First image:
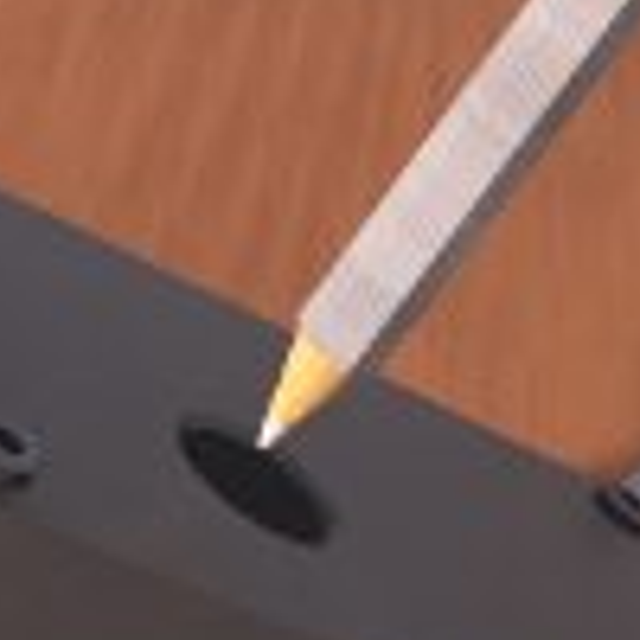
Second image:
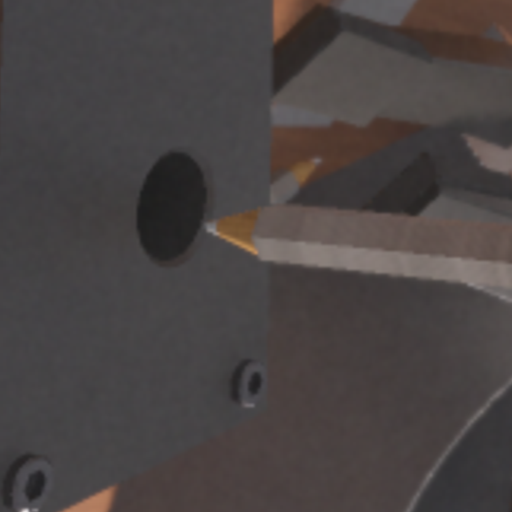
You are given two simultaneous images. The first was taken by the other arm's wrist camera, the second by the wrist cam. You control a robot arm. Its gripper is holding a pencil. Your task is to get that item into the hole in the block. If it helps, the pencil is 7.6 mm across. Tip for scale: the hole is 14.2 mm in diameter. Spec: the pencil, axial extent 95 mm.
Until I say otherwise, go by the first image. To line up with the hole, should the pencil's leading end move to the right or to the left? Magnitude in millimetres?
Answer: 1.3 mm right
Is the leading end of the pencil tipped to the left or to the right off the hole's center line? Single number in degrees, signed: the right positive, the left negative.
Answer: 0
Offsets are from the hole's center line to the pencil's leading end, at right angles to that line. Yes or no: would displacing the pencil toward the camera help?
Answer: No
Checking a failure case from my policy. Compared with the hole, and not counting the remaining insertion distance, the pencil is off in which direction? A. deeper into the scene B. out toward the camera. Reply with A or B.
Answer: B
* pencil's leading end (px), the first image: [262, 445]
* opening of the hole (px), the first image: [258, 478]
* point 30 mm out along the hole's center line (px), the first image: [478, 185]
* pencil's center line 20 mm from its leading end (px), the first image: [409, 248]
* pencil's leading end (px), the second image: [206, 225]
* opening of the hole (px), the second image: [177, 206]
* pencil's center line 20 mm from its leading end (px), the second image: [331, 237]
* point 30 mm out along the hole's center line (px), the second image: [367, 223]
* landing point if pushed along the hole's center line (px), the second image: [185, 223]
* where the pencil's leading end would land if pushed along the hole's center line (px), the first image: [237, 478]
